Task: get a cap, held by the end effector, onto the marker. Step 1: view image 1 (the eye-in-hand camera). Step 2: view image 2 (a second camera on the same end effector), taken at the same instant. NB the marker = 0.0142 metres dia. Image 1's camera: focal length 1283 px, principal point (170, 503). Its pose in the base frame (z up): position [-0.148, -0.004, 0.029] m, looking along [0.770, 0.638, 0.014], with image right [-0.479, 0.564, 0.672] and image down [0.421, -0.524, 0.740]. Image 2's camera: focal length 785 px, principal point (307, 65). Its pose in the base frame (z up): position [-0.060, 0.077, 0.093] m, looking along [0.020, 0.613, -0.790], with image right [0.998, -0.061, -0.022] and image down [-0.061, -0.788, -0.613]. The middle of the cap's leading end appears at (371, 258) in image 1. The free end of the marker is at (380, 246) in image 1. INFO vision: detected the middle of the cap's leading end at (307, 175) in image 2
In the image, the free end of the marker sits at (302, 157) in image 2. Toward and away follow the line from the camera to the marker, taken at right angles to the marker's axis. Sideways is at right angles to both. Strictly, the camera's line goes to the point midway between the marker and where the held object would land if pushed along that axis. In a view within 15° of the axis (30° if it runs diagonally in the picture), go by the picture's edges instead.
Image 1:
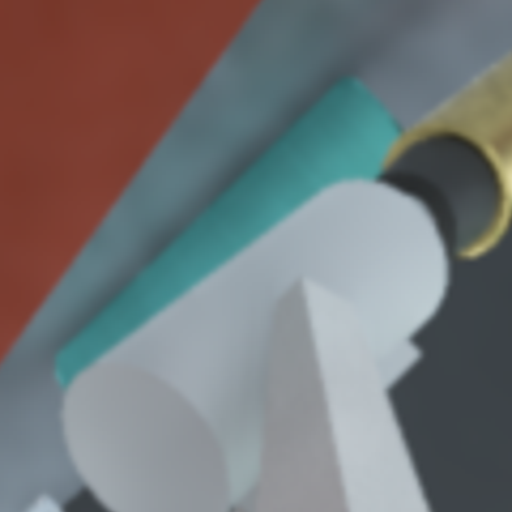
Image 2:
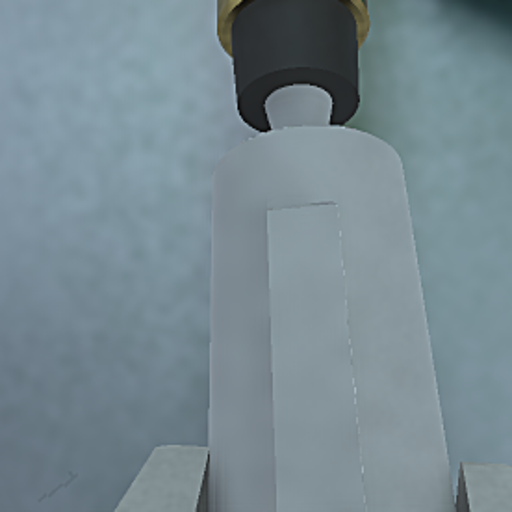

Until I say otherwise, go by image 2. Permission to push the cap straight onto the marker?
Yes. It's lined up and straight, so slide it straight on.
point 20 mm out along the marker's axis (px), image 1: (291, 323)
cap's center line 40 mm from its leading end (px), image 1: (168, 432)
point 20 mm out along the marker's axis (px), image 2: (315, 364)
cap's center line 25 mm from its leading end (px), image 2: (327, 457)
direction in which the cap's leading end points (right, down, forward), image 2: [-0.06, -0.79, 0.61]
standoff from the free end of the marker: 2.2 mm
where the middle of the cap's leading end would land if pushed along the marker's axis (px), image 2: (306, 156)
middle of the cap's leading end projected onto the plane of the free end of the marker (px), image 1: (380, 250)
